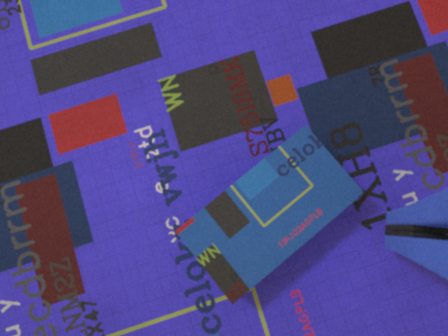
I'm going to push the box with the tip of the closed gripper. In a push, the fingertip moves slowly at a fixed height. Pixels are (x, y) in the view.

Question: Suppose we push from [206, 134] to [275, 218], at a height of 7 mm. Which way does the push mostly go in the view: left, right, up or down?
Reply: down

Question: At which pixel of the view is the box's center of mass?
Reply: [270, 212]

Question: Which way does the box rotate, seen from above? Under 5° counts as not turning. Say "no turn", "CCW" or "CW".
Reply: no turn
